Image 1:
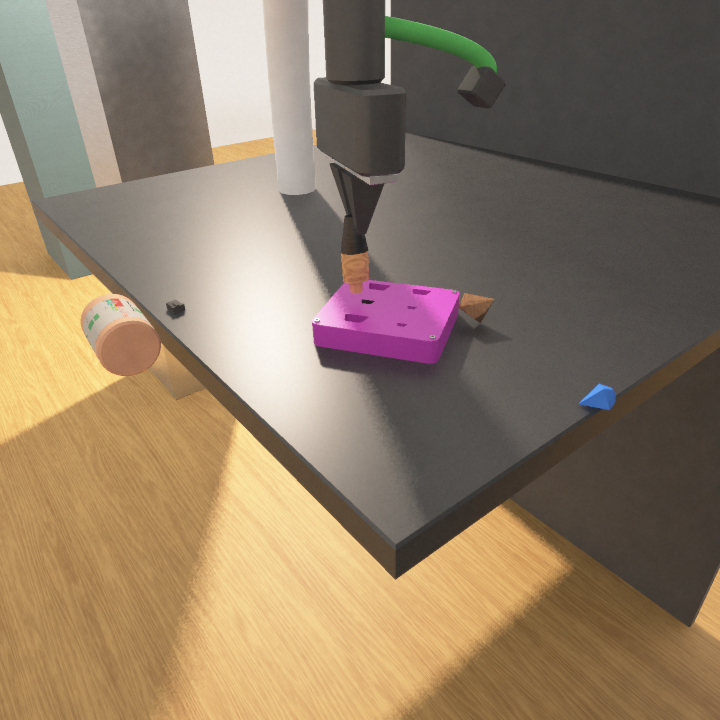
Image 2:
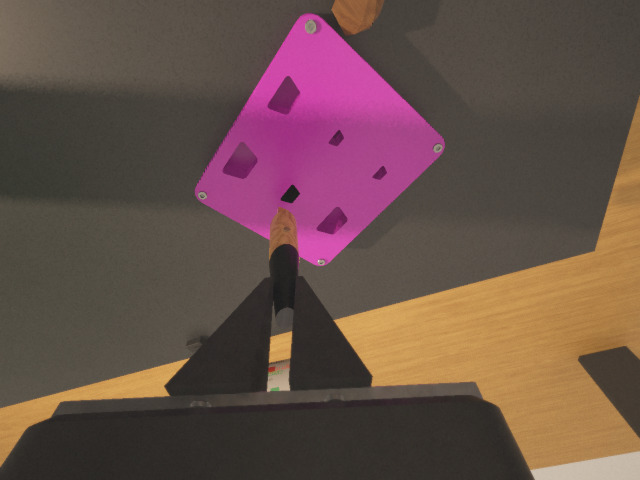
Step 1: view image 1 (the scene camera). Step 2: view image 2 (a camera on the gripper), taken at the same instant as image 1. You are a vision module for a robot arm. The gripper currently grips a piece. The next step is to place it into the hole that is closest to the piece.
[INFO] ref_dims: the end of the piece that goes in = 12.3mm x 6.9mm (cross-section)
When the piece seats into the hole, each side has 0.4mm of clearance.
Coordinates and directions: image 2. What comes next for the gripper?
Swing the piece's back end 2.7° left, pivoting on its tip. Turn it 27.8° clockwise, as seen from its back end. Move the piece 4.3 mm right and 8.4 mm toward the camera. Then slide it straight in.
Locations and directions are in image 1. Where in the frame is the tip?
[356, 291]
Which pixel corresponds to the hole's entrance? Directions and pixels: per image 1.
[367, 301]
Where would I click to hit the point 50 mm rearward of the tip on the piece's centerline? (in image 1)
[353, 241]
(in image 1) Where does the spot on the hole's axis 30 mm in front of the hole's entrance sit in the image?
[366, 272]
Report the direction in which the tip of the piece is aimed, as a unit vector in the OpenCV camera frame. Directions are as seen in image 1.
[0.05, 0.81, 0.58]
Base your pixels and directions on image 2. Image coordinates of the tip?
[282, 215]
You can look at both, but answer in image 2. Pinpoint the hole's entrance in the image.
[291, 195]
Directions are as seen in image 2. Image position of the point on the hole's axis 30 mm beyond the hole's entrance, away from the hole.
[290, 223]
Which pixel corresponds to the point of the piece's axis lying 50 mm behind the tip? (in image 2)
[284, 276]
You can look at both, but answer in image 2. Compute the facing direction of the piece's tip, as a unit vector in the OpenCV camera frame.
[-0.11, -0.63, 0.77]
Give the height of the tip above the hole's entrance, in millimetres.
9.5 mm
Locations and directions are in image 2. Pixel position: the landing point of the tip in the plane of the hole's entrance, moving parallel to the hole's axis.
[283, 207]
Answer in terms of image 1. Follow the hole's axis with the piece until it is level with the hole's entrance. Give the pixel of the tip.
[357, 301]
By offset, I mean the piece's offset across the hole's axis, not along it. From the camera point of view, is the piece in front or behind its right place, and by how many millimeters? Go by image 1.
Behind, 2.3 mm
